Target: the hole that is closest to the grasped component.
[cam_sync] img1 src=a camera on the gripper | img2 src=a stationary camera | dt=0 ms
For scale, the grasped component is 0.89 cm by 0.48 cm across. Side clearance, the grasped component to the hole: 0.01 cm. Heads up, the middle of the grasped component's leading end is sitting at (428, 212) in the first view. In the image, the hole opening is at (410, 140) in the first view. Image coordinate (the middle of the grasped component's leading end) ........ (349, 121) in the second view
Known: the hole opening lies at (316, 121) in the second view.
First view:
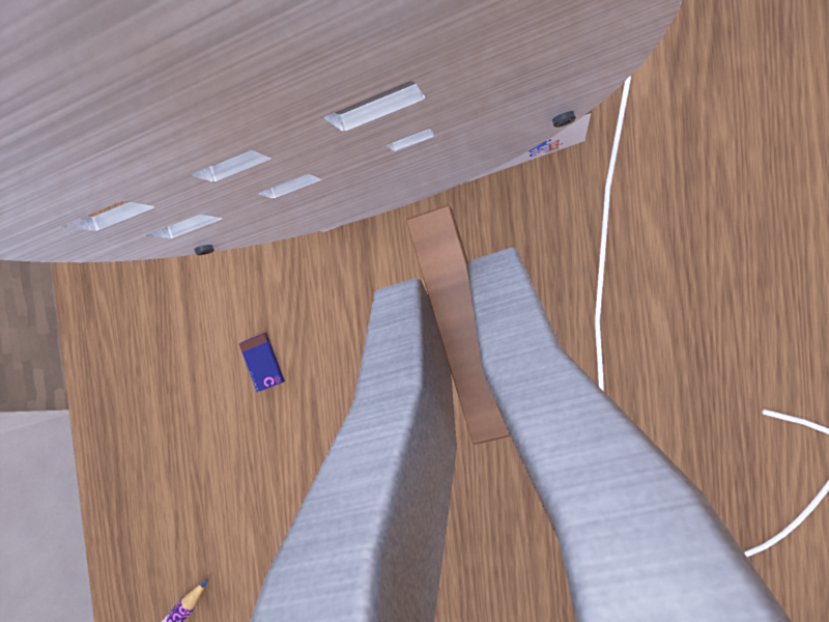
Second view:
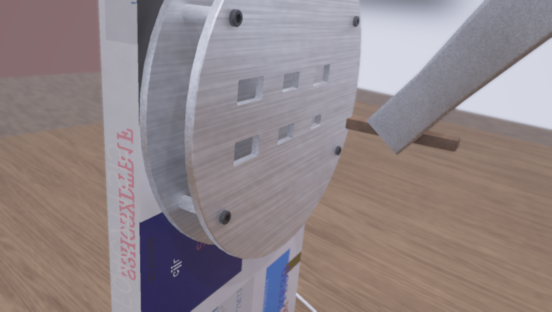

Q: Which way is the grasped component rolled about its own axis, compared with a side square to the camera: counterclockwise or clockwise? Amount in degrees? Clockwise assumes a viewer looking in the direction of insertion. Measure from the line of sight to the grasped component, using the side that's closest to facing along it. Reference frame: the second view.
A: 12° counterclockwise

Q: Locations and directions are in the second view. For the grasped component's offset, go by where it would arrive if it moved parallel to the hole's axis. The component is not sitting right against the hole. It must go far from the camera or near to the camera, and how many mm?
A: Far from the camera, by 0.6 mm.

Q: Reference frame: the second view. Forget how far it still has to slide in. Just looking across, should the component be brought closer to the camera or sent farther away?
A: farther away

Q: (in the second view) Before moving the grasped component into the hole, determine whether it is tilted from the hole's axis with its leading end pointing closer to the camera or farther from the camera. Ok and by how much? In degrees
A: 1° closer

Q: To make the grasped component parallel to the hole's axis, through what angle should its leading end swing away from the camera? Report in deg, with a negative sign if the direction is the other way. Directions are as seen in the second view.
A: 1
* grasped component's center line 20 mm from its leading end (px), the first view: (457, 310)
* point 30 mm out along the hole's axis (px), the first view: (450, 282)
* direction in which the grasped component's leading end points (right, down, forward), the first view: [-0.29, -0.96, 0.02]
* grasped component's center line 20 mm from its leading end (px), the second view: (393, 131)
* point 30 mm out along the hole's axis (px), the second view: (379, 135)
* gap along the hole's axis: 15.6 mm
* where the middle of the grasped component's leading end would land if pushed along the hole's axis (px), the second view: (317, 115)
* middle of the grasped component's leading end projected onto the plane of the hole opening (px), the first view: (407, 136)

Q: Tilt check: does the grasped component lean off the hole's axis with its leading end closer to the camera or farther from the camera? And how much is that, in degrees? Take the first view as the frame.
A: 0°

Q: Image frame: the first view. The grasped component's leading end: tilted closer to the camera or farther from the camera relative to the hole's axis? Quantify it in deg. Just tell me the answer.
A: 0°
